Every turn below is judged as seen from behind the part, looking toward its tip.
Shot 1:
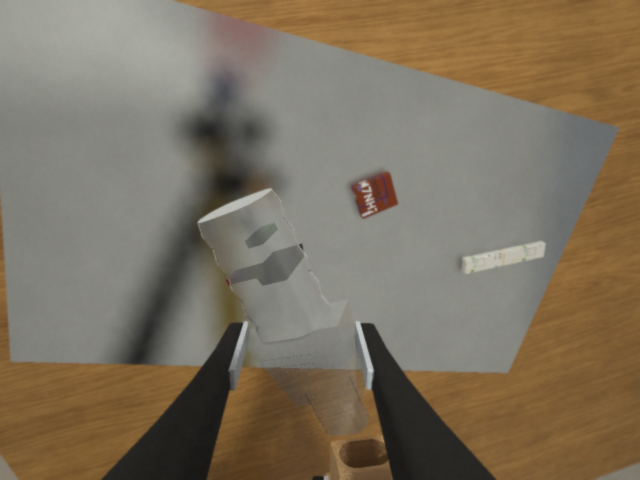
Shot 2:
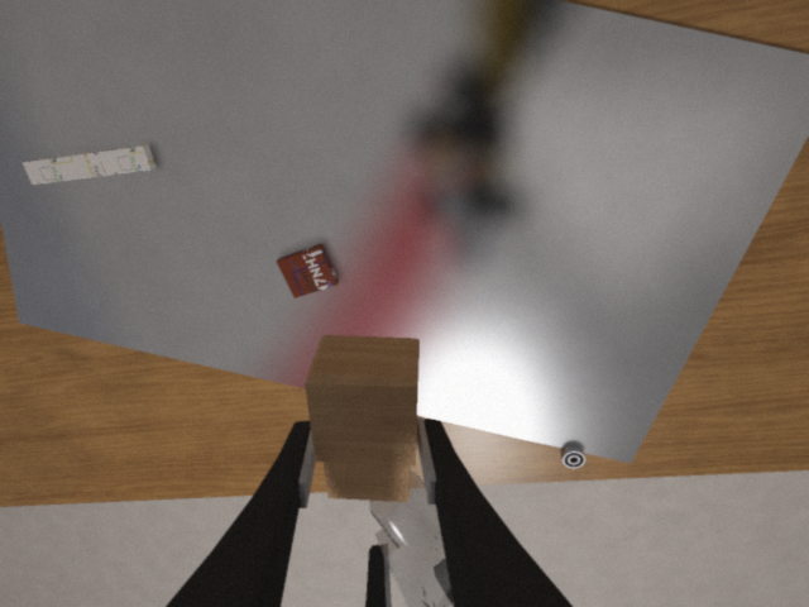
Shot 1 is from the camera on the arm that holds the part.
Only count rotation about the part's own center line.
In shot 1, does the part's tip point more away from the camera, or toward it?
Away

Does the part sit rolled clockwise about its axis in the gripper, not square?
Yes

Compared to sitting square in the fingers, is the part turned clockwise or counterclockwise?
Clockwise
